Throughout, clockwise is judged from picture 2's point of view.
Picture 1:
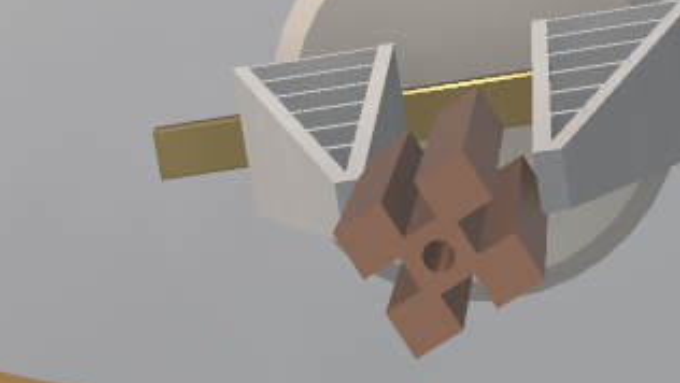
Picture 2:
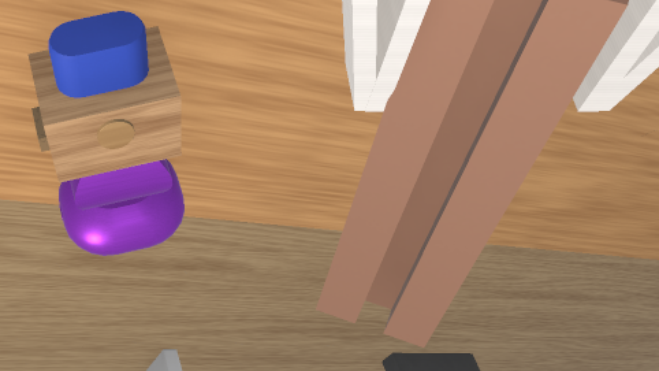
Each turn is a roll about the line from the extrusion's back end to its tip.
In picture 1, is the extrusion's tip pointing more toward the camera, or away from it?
toward

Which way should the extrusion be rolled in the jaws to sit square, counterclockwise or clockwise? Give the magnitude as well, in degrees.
24° counterclockwise
